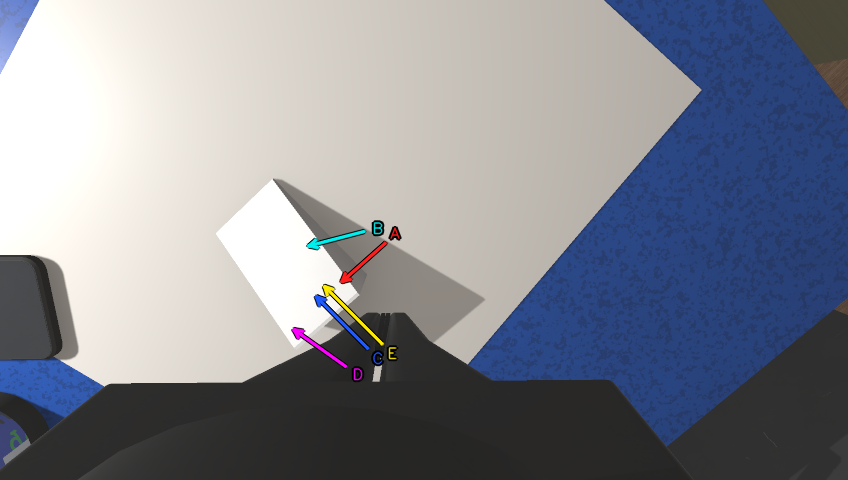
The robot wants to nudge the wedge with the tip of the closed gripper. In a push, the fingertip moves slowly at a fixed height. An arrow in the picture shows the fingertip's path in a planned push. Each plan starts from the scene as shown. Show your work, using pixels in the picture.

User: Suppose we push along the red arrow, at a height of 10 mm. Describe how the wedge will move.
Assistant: Center of mass: (301, 272)
Path: (385, 243) to (342, 281)
Looking along the push, its line passes 21 mm left of the center of mass.
Pushing on the left turns it clockwise.
Answer: It slides, and turns clockwise by about 20° (seen from above).

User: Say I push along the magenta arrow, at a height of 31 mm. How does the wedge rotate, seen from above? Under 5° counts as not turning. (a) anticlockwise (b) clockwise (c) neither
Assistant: Center of mass: (301, 272)
Path: (345, 366) to (294, 329)
Looking along the push, its line passes 24 mm left of the center of mass.
Pushing on the left turns it clockwise.
Answer: b
